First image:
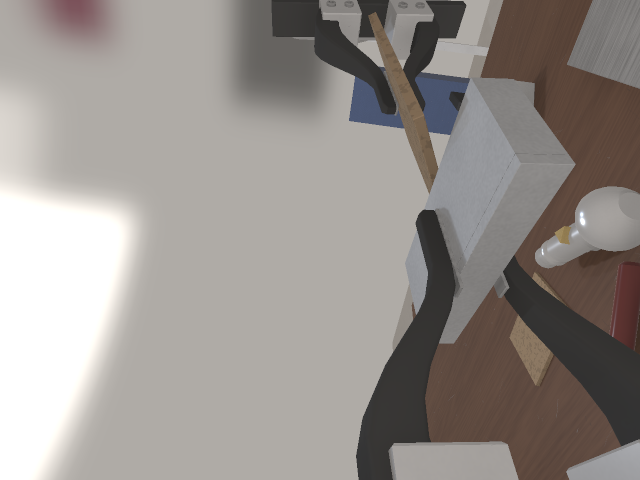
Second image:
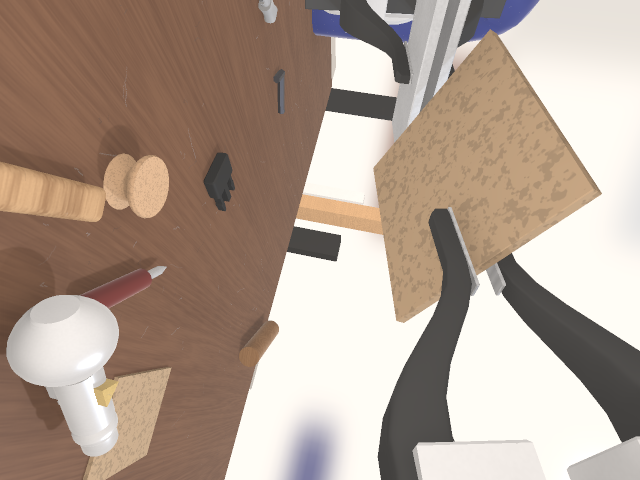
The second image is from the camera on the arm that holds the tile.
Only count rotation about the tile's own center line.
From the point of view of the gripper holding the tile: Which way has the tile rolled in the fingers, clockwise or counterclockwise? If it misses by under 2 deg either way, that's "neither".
clockwise
